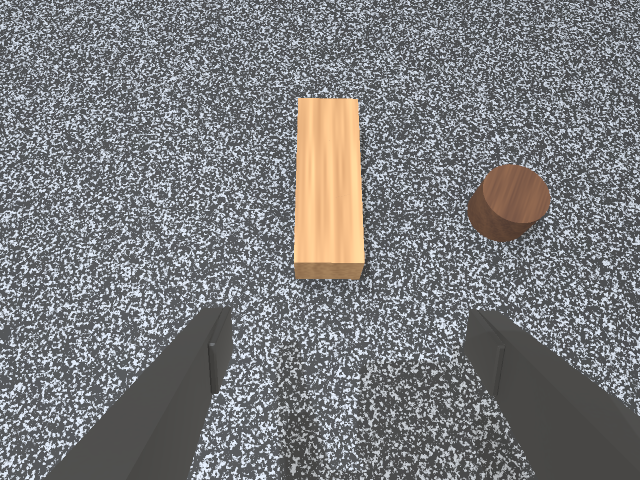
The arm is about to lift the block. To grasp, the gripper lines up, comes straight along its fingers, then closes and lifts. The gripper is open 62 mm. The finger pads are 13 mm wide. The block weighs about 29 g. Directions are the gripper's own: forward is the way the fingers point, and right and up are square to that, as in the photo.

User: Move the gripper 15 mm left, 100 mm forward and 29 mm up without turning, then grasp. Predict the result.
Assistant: It's held firmly, and lifts cleanly.
